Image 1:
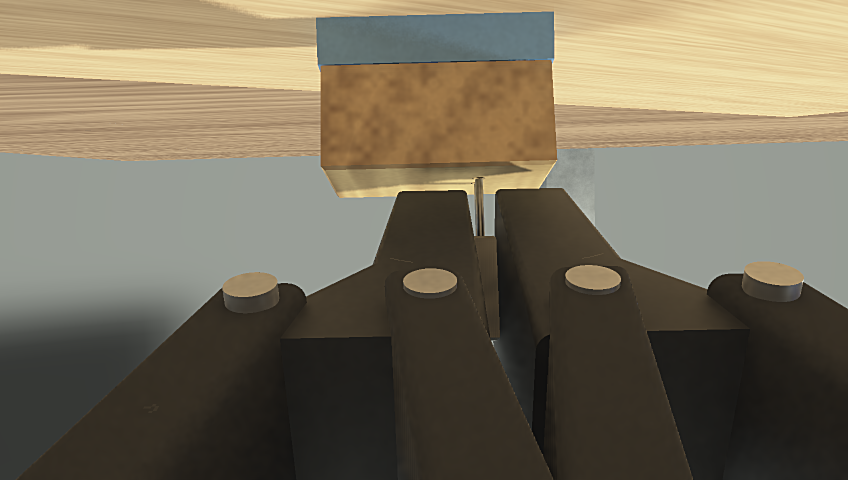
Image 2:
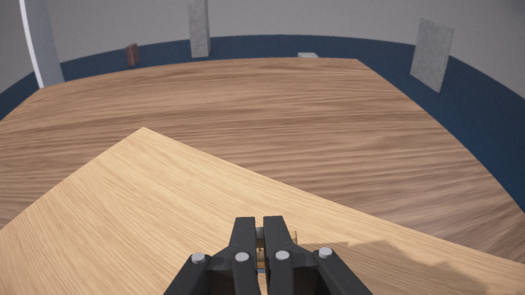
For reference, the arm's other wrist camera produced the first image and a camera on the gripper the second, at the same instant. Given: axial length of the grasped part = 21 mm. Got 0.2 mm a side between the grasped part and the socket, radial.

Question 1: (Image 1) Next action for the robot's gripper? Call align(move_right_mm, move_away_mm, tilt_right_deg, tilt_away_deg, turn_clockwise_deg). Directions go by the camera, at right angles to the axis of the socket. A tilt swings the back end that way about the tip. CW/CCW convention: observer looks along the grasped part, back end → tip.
align(0.0, 0.0, 0, 0, 0)
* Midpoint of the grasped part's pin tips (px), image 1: (478, 182)
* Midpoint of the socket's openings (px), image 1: (478, 180)
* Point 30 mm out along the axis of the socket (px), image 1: (486, 414)
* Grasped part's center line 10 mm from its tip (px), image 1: (480, 257)
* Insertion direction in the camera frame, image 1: [-0.02, -0.99, 0.17]
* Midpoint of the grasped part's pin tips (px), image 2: (259, 247)
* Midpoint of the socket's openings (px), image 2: (259, 247)
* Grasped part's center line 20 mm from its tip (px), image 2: (259, 233)
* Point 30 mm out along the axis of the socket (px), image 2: (259, 224)
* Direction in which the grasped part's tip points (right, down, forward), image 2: [-0.01, 0.65, 0.76]
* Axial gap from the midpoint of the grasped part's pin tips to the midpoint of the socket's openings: 0 mm
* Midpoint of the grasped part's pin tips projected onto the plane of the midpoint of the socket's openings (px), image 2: (259, 247)
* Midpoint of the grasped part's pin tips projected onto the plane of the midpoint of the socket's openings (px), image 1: (478, 180)
